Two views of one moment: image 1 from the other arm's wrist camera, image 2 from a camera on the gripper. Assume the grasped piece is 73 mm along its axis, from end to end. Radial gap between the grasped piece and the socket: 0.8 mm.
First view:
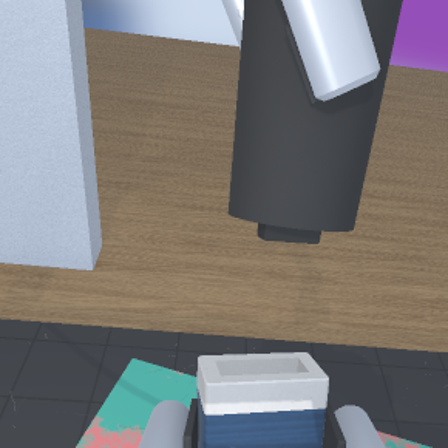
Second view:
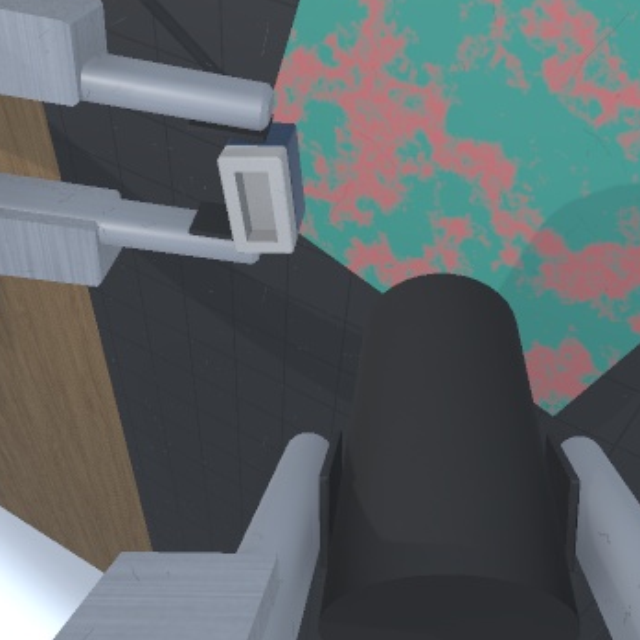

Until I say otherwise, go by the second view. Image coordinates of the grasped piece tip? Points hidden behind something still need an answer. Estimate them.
(440, 318)
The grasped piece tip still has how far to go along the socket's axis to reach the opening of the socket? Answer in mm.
21 mm
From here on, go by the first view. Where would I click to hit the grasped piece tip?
(287, 240)
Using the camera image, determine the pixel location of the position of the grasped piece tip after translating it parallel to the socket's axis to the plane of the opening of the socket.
(283, 305)
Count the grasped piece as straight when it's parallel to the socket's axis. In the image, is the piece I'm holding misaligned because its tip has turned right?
No
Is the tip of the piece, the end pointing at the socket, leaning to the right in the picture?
No
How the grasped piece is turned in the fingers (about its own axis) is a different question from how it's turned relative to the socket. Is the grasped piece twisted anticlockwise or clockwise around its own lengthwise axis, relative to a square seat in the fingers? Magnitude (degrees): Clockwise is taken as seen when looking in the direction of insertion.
6° anticlockwise
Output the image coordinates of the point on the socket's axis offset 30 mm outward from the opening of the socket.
(269, 237)
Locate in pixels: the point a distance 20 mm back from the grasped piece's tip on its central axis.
(297, 175)
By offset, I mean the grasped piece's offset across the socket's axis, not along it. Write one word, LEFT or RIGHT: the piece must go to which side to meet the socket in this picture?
LEFT
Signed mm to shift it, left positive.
5 mm
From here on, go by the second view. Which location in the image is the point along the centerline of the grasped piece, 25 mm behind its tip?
(442, 397)
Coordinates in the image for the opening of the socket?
(256, 208)
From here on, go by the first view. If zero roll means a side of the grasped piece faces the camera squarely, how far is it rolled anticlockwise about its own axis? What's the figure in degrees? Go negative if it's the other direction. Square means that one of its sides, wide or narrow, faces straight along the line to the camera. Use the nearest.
23
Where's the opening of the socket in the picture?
(261, 366)
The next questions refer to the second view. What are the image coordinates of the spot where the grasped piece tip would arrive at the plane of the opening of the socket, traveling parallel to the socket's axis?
(437, 270)
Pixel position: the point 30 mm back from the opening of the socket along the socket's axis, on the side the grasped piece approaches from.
(228, 275)
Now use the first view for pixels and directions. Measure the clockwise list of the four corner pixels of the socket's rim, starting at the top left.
(215, 360), (298, 357), (309, 372), (220, 375)
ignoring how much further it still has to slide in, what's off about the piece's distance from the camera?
it's too far
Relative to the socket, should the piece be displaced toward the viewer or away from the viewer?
Toward the viewer
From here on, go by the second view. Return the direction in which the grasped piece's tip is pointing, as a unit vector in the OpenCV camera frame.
[0.02, -0.67, 0.75]
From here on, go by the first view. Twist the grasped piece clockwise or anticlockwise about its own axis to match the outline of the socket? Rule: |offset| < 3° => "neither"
Clockwise
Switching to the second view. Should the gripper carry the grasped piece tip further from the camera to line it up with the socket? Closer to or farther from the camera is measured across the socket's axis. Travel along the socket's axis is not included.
No
